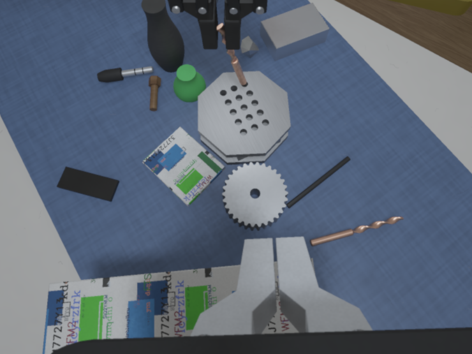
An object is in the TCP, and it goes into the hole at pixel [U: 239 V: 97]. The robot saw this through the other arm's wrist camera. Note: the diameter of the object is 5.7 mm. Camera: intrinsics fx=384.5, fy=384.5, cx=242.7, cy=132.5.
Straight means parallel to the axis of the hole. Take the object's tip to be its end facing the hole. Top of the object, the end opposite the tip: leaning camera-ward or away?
Camera-ward
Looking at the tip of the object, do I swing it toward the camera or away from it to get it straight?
Toward
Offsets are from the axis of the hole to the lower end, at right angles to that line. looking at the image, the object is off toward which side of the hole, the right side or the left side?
the right side
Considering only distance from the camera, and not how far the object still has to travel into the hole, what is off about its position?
It is too far from the camera
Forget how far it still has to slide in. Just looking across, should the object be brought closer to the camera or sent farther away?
closer
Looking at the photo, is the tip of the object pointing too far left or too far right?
It's pointing too far right.
